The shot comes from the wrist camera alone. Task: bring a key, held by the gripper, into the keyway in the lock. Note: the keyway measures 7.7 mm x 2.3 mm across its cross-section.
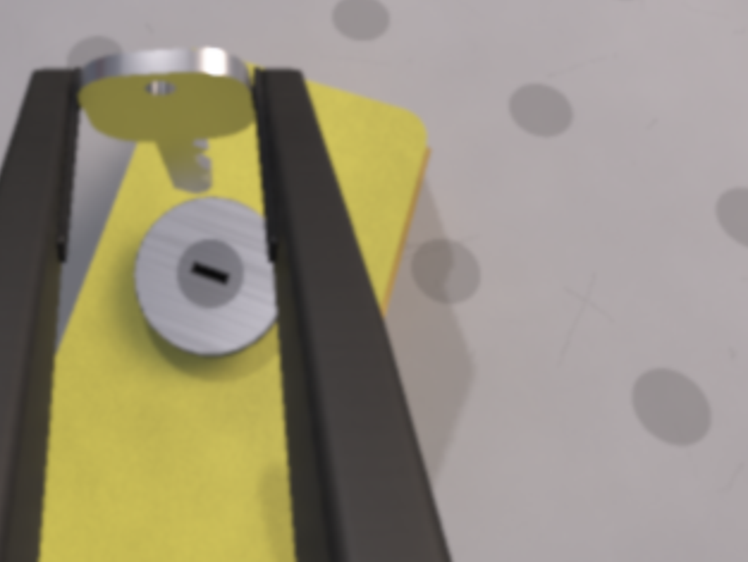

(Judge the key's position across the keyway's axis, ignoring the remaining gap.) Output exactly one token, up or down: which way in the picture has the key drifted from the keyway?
up
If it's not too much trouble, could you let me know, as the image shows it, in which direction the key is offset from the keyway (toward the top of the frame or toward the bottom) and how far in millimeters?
Toward the top of the frame, 8.1 mm
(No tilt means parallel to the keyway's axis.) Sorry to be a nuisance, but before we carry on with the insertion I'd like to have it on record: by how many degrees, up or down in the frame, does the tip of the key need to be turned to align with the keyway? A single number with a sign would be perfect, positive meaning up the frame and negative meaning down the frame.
+6°
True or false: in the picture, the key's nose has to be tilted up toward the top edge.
True
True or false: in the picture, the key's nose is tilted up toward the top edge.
False
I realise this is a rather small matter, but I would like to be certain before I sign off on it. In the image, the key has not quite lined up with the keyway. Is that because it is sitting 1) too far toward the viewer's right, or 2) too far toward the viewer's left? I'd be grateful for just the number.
1
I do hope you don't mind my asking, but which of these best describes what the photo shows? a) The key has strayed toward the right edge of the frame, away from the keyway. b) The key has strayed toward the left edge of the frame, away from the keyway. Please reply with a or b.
a
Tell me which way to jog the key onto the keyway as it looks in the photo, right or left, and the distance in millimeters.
Left, 2.5 millimeters
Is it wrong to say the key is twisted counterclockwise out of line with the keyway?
No
